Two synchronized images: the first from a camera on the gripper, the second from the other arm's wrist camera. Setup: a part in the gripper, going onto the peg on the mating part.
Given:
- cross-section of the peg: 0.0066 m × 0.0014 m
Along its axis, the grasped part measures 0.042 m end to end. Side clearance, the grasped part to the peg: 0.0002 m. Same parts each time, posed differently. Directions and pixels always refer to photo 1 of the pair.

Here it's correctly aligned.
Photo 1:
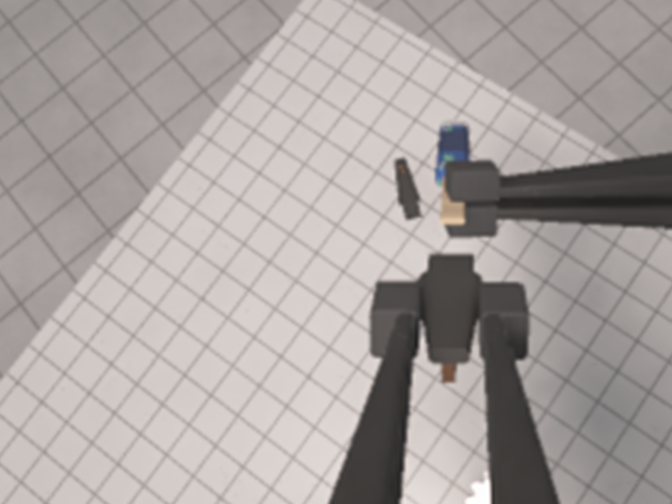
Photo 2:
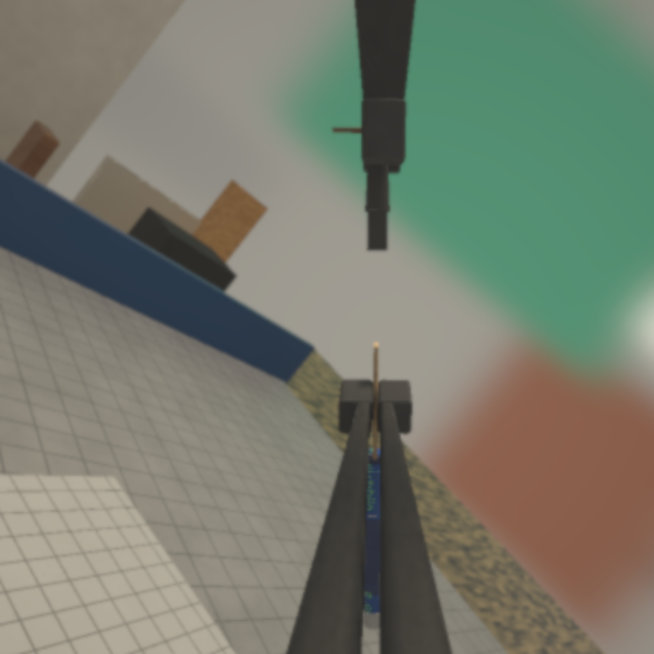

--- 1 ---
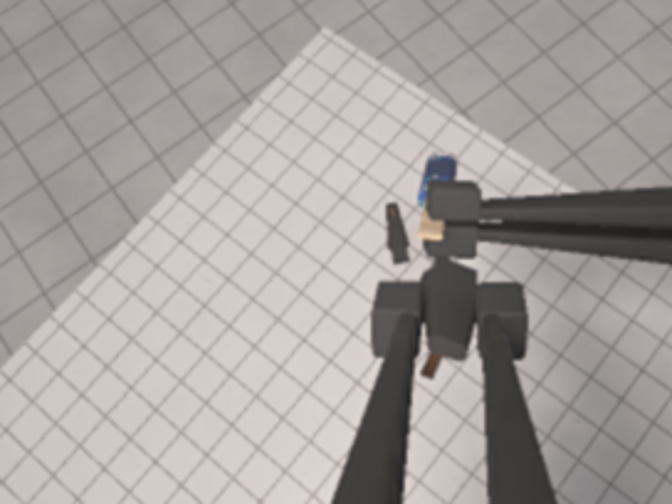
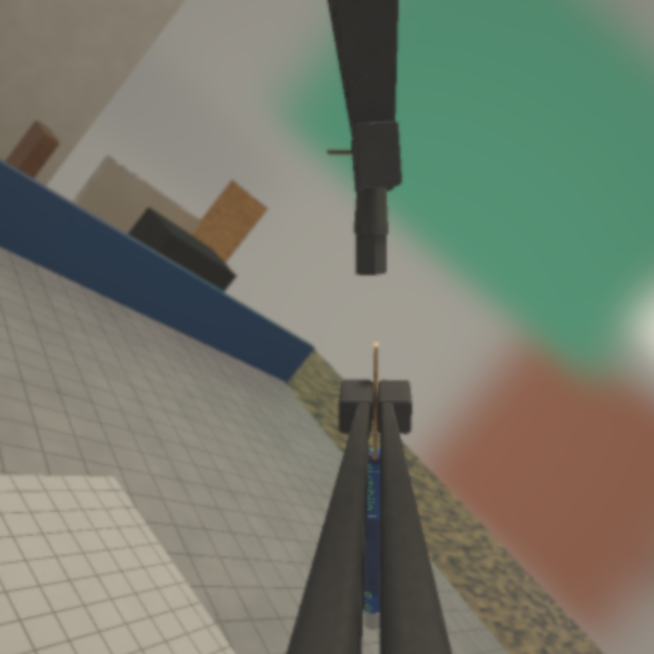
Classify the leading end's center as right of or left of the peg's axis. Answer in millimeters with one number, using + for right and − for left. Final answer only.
6.8
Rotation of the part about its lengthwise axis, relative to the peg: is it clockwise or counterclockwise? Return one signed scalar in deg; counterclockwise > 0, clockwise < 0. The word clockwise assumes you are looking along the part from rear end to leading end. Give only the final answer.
-19
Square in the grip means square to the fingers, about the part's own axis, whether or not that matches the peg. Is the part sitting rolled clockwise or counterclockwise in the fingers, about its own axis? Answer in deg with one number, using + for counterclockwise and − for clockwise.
-22
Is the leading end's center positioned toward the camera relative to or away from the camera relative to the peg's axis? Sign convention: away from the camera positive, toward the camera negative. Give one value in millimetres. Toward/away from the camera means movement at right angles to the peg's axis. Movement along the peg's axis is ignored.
1.3
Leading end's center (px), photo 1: (452, 271)
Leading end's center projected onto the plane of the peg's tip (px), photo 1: (454, 243)
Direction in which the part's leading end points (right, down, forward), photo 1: [0.02, -0.34, 0.94]

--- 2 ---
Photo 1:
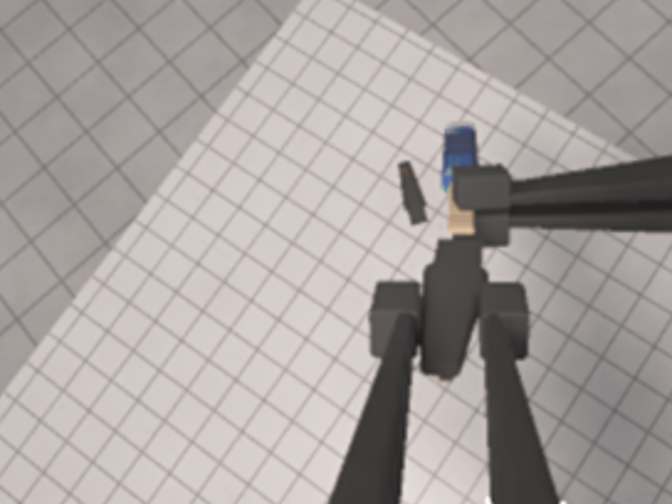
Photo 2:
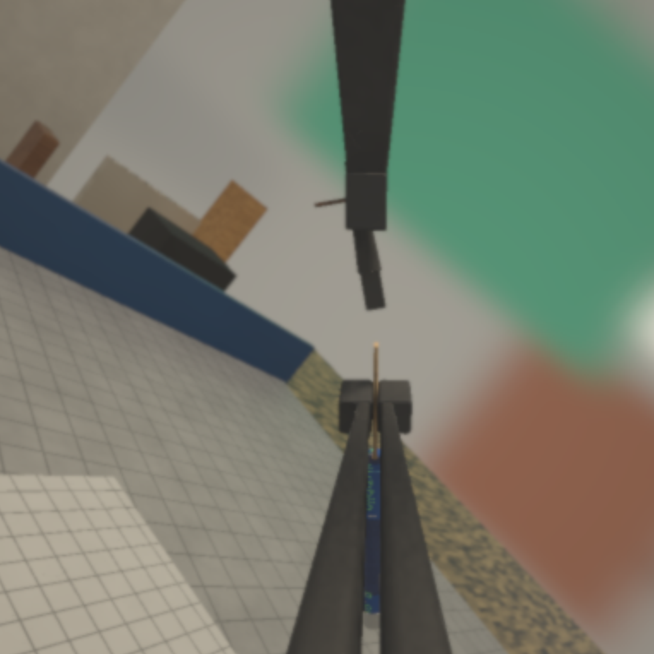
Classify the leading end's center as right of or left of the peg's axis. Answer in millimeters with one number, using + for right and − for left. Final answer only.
0.0
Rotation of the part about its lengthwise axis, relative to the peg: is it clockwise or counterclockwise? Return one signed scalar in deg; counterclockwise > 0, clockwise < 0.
-2
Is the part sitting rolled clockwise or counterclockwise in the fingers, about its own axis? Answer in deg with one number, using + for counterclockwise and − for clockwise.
0
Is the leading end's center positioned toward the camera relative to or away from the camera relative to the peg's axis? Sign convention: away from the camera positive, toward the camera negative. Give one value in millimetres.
0.0
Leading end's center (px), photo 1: (460, 248)
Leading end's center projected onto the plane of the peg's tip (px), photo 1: (460, 231)
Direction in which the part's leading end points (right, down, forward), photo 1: [0.10, -0.57, 0.81]
